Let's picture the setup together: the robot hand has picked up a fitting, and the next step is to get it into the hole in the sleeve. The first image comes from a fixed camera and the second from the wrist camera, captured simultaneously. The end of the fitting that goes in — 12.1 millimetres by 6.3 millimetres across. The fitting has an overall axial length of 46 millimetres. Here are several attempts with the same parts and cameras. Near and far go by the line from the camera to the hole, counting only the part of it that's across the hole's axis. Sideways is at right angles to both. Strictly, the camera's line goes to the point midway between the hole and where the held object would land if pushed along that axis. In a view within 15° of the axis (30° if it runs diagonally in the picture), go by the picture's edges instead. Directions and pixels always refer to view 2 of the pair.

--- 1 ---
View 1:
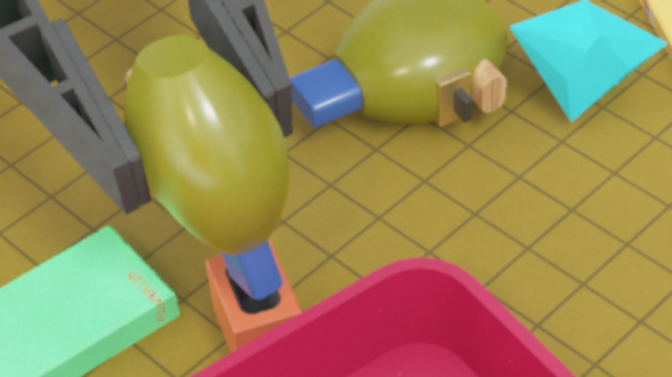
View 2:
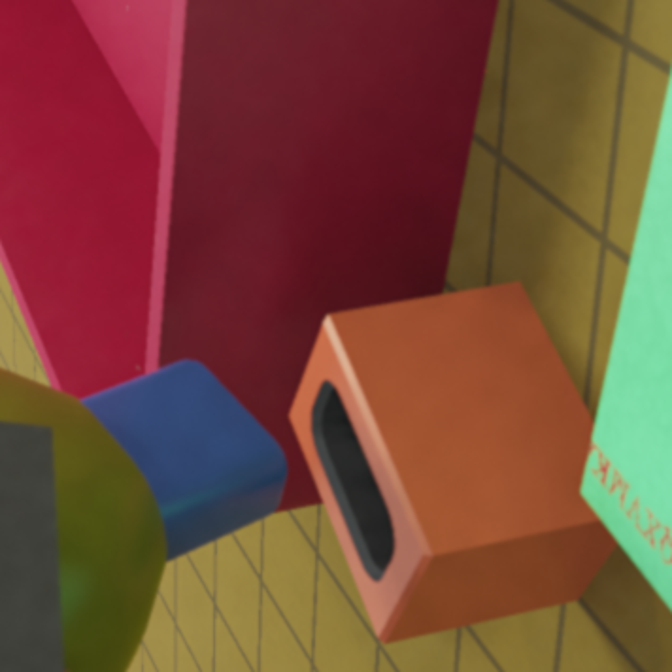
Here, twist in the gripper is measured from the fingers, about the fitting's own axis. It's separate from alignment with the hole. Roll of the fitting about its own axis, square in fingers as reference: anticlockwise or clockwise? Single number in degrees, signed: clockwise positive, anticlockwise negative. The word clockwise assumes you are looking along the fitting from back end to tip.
-5
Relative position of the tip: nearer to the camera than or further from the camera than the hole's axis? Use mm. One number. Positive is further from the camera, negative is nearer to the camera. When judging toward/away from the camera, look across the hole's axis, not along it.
2
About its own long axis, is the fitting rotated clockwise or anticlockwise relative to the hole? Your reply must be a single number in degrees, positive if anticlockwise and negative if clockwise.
12

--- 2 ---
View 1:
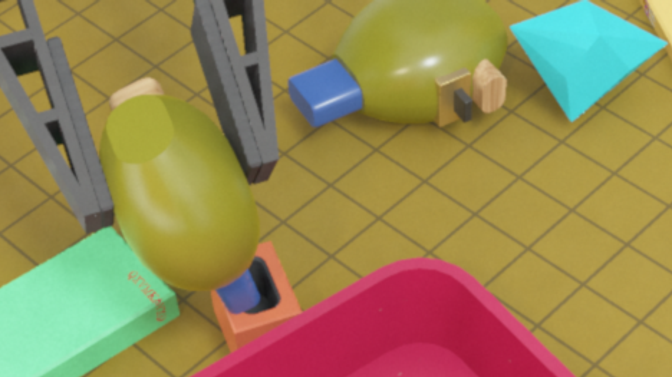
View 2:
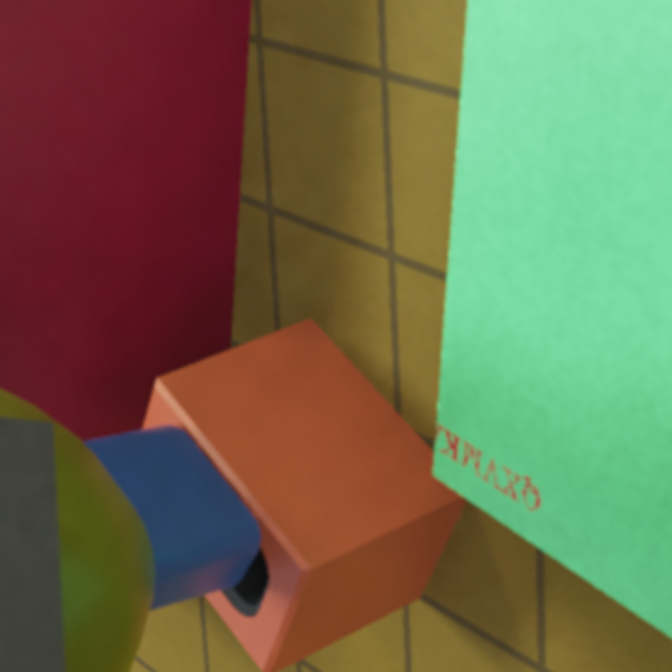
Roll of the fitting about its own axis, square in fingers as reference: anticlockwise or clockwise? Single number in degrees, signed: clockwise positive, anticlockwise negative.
0
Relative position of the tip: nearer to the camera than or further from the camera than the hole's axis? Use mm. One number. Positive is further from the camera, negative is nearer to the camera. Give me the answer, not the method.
-2
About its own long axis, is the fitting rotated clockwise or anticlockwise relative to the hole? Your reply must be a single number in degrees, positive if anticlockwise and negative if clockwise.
0
